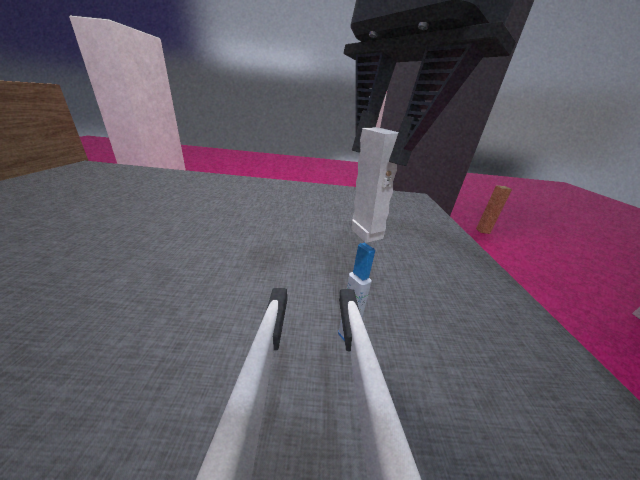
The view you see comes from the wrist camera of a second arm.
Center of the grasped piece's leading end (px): [367, 233]
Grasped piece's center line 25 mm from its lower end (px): [370, 206]
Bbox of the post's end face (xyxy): [359, 241, 374, 250]
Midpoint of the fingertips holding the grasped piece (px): [377, 157]
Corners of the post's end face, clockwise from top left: [359, 243], [364, 241], [374, 248], [369, 250]
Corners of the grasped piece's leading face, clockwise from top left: [350, 229], [368, 225], [384, 238], [365, 243]
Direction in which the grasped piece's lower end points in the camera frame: [-0.01, 0.84, 0.54]
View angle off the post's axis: 60°
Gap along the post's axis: 12.7 mm
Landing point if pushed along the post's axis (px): [364, 246]
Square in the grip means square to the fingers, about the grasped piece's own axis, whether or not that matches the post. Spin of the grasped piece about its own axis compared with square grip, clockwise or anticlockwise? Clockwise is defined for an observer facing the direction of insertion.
Clockwise
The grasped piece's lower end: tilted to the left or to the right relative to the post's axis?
Right
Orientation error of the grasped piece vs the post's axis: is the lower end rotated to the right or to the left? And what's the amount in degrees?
3° right
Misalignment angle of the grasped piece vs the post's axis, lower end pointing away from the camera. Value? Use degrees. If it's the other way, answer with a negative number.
3
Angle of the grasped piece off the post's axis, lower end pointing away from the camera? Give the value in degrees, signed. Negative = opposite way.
3
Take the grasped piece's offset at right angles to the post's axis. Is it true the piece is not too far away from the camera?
Yes
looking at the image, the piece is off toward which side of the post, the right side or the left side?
the left side
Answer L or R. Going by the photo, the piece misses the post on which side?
L
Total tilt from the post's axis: 5°
